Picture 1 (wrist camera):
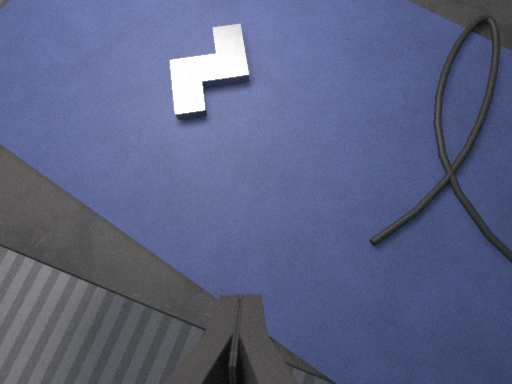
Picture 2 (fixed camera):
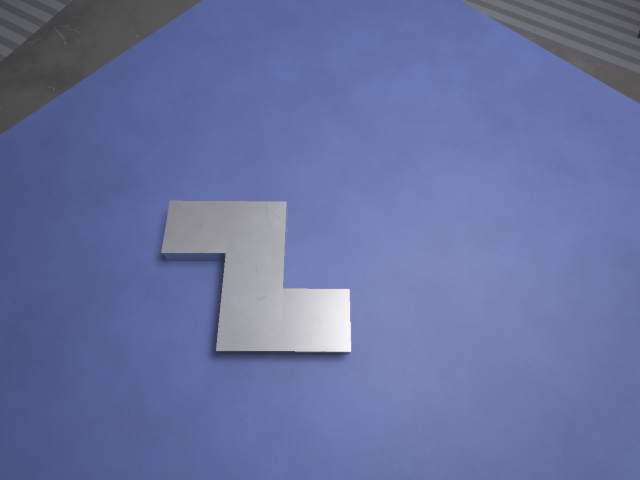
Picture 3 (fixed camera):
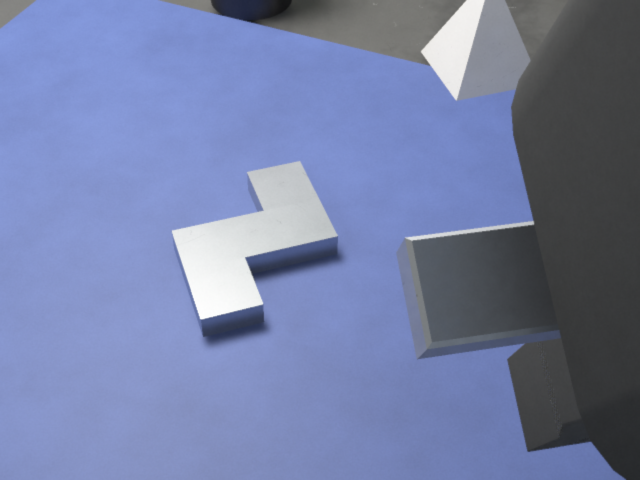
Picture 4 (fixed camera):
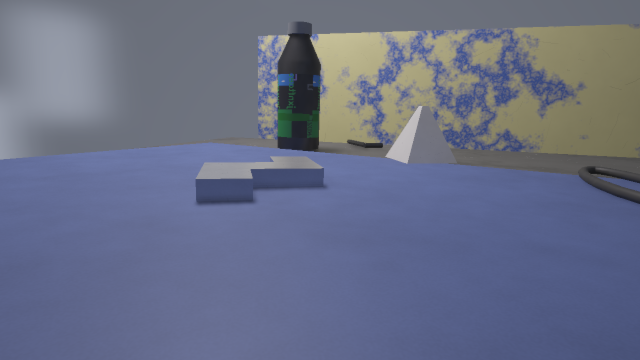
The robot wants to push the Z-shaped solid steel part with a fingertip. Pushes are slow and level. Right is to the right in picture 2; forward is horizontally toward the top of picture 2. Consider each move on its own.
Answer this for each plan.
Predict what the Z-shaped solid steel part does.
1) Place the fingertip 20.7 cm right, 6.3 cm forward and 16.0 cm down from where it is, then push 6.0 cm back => It slides, and turns counterclockwise by about 30° (seen from above).
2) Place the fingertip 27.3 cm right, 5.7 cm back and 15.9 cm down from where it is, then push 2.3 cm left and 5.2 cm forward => It slides, and turns counterclockwise by about 5° (seen from above).
